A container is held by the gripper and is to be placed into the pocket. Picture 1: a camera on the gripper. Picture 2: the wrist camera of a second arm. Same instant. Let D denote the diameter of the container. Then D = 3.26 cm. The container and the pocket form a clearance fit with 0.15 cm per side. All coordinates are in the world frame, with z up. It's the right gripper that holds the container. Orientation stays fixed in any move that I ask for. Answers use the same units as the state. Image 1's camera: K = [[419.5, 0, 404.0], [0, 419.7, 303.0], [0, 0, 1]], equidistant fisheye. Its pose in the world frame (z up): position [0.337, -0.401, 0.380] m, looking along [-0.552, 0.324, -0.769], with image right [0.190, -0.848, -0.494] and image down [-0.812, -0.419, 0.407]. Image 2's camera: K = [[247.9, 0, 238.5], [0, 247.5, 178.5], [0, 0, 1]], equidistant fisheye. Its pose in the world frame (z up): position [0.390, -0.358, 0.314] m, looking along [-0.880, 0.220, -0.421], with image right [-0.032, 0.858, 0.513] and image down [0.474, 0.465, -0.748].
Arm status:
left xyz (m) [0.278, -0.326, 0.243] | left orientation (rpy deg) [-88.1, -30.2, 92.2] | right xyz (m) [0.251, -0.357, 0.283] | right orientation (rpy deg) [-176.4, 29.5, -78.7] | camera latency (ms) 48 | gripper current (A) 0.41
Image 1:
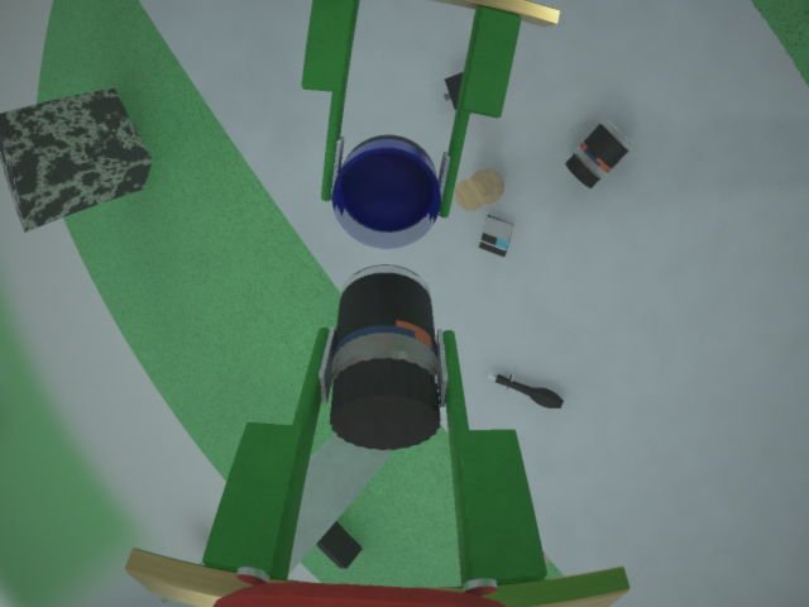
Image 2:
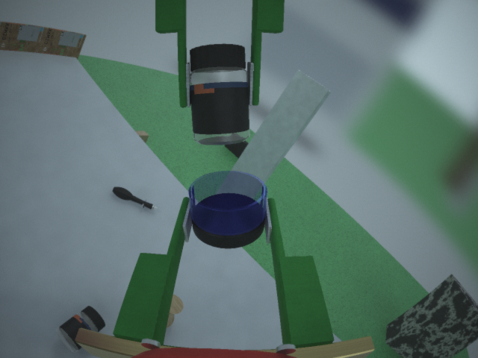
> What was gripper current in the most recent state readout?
0.41 A
